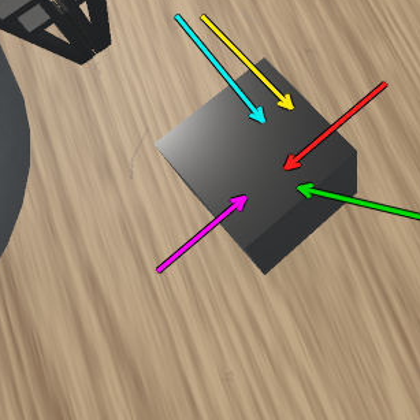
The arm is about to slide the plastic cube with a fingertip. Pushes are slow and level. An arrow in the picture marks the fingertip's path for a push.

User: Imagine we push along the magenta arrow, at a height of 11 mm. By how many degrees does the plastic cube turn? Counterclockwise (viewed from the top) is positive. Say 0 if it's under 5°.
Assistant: 0
